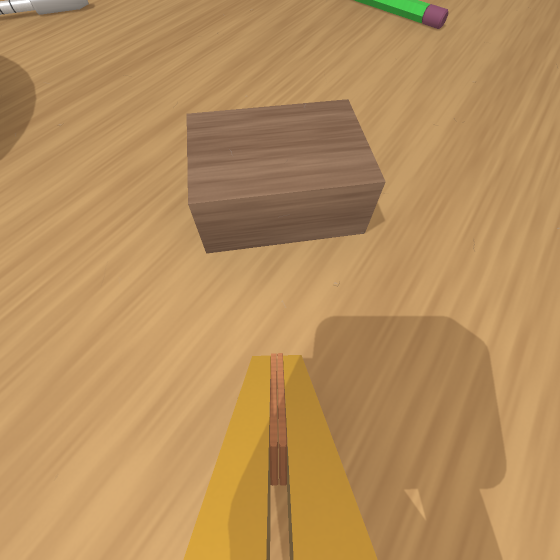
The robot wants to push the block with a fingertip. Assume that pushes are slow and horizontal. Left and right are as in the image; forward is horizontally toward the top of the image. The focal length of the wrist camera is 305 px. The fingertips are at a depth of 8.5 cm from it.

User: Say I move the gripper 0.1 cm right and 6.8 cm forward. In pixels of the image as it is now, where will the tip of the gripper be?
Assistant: [280, 189]

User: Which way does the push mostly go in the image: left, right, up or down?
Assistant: up

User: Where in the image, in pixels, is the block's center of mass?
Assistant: [278, 175]

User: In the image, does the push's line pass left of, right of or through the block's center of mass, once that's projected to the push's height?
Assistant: Through it

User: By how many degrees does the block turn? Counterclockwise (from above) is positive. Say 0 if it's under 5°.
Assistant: 0

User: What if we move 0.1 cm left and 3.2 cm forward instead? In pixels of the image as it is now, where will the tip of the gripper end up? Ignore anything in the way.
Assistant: [274, 270]

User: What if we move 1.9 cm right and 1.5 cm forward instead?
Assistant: [339, 318]

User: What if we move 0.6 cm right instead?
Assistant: [297, 369]

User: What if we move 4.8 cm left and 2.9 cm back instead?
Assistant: [68, 498]
